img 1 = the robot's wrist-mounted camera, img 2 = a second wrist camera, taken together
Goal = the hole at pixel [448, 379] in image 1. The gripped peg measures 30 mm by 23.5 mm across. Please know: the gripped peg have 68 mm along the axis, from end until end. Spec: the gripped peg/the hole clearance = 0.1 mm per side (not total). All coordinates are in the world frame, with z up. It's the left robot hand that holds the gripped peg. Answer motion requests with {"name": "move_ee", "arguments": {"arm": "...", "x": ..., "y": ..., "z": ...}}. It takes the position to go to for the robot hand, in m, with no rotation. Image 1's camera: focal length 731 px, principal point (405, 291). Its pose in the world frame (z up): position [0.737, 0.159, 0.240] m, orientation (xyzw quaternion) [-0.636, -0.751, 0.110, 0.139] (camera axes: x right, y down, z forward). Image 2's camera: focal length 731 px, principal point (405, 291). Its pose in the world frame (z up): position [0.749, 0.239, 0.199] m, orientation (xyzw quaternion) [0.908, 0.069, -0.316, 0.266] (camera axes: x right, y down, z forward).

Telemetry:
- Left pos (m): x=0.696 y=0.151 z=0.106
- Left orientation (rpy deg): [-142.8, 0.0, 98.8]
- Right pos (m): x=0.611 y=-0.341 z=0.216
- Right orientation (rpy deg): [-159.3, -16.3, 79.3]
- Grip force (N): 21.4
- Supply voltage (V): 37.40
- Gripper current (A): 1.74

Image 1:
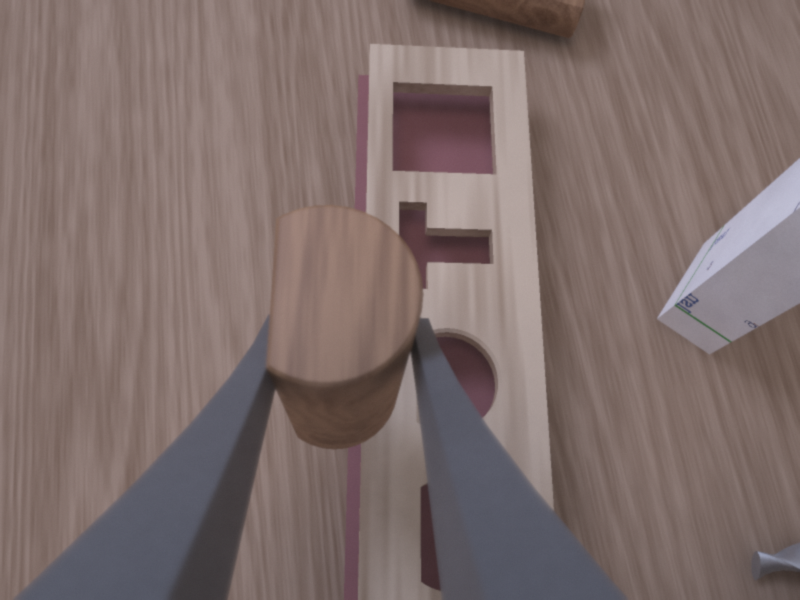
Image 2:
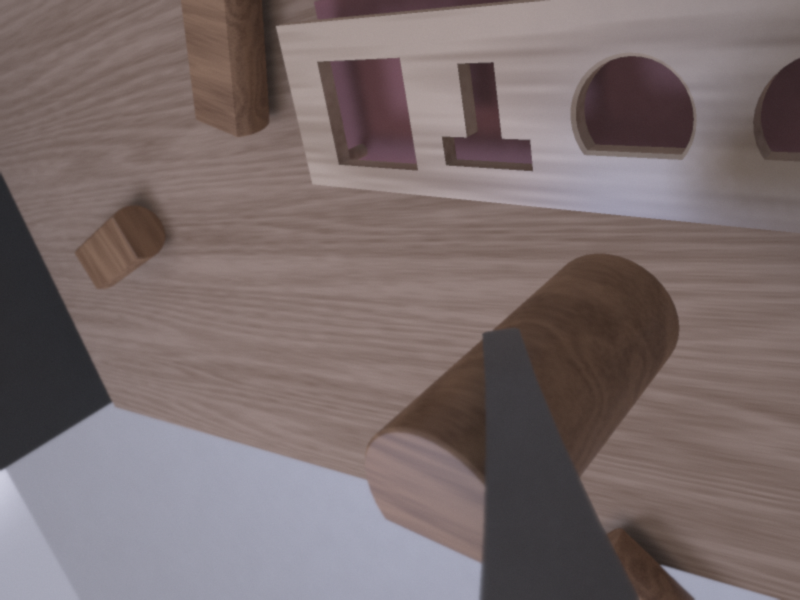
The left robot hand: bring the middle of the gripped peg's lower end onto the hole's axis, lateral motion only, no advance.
{"name": "move_ee", "arguments": {"arm": "left", "x": 0.680, "y": 0.181, "z": 0.106}}
